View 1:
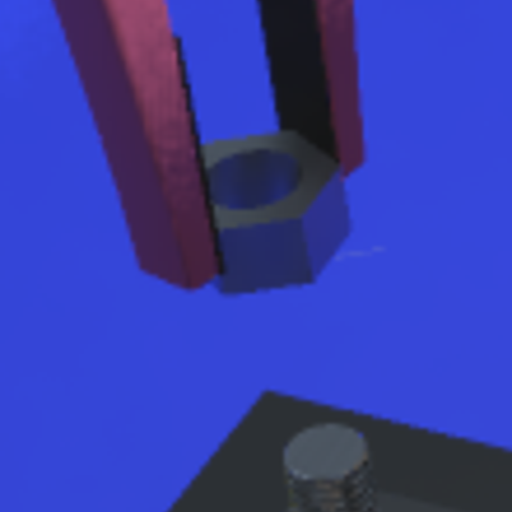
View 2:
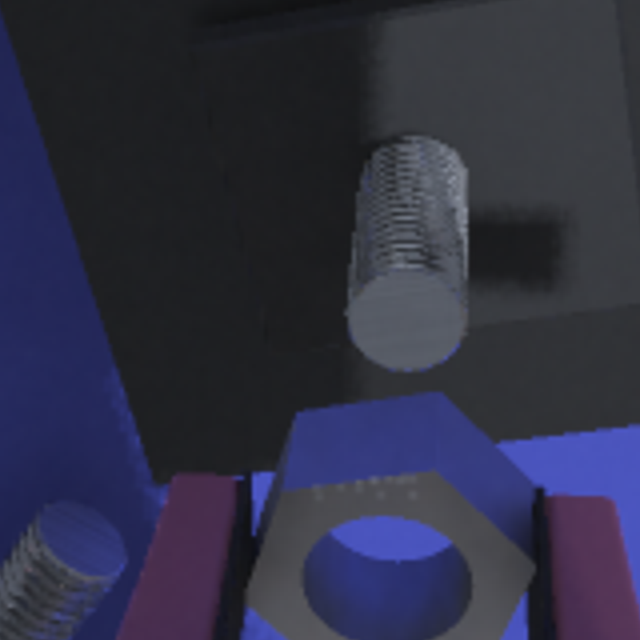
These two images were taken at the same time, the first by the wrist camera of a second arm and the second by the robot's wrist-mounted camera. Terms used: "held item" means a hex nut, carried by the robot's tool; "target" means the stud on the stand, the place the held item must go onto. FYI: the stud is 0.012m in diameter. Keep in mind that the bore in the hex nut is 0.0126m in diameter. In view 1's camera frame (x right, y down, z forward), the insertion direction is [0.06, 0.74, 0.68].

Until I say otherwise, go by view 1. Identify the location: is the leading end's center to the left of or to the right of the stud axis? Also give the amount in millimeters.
left, 3.1 mm
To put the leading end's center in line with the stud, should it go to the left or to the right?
right
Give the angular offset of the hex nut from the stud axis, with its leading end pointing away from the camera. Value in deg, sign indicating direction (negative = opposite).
+0.6
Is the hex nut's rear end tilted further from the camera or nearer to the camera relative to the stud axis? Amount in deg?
nearer, 0.6 degrees
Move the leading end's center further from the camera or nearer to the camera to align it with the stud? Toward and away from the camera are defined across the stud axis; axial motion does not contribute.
nearer
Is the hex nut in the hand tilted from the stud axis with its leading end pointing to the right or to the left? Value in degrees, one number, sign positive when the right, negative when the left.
+1.2
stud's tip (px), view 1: [325, 450]
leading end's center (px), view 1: [265, 245]
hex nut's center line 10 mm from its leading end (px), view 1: [252, 180]
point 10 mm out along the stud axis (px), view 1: [315, 393]
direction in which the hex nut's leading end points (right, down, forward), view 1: [0.08, 0.73, 0.68]
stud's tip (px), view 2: [406, 323]
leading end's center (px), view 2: [394, 499]
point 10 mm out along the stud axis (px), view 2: [404, 381]
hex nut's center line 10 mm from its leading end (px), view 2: [387, 582]
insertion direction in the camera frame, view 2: [0.08, -0.54, 0.84]
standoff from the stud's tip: 32.7 mm
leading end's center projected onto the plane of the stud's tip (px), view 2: [404, 286]
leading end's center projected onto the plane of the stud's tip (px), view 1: [300, 441]
